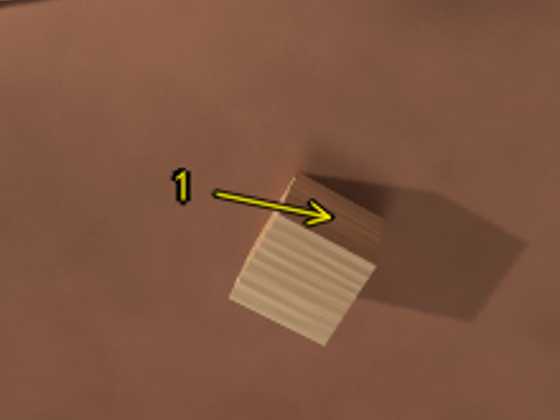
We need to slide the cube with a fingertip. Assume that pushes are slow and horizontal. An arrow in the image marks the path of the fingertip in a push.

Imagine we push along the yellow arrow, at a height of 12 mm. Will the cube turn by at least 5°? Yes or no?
Yes
